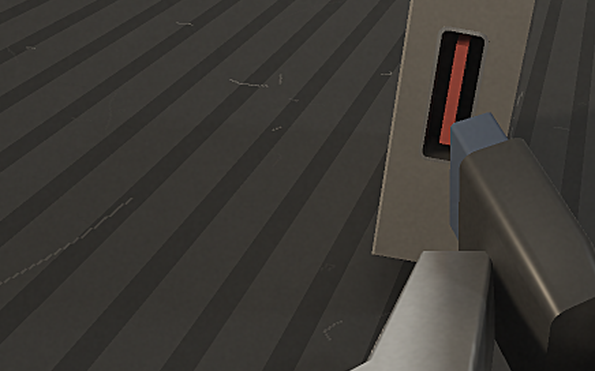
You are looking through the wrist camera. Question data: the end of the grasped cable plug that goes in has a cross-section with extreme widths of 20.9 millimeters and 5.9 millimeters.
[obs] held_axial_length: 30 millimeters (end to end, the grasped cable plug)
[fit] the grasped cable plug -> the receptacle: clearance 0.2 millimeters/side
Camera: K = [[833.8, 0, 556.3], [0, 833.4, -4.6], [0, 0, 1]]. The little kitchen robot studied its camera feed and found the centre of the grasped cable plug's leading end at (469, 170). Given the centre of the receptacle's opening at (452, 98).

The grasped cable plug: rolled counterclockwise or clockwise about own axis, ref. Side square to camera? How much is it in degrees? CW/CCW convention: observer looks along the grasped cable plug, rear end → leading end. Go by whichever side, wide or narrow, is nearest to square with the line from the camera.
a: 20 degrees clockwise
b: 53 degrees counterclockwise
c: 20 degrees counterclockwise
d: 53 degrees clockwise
a
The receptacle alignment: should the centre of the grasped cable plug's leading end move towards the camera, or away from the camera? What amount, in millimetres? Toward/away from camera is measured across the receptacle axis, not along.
towards, 3.7 mm
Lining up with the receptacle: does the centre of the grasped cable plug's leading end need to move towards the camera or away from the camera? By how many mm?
towards, 3.7 mm
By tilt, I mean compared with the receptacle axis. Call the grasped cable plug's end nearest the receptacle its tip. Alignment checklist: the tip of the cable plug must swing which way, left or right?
right
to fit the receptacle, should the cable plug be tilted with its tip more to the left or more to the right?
right
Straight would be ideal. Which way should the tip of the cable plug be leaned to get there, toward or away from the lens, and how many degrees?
Away from the lens, 12°
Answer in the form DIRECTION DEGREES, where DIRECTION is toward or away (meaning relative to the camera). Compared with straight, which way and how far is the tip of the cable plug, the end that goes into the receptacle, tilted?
toward 12
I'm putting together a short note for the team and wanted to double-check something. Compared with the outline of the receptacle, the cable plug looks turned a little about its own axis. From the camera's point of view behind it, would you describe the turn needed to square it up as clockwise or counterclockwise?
Clockwise
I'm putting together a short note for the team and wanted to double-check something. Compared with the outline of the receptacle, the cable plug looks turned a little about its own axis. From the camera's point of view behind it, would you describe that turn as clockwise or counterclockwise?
Counterclockwise
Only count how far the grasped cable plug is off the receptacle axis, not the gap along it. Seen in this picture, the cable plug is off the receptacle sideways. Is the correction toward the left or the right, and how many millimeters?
Toward the left, 4.7 mm
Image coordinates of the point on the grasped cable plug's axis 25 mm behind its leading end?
(555, 320)
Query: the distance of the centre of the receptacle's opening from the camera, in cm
12.7 cm
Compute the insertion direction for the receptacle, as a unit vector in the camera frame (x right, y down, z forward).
[0.01, -0.32, 0.95]
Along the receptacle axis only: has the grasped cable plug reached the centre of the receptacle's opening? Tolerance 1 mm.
no
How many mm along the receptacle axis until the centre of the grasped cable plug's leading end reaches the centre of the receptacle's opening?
12.8 mm
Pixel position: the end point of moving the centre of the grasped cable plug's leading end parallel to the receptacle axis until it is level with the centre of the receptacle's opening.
(478, 126)
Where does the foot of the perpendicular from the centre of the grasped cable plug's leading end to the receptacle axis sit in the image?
(440, 139)
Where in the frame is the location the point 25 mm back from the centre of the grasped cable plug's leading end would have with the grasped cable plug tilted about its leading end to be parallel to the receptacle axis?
(444, 290)
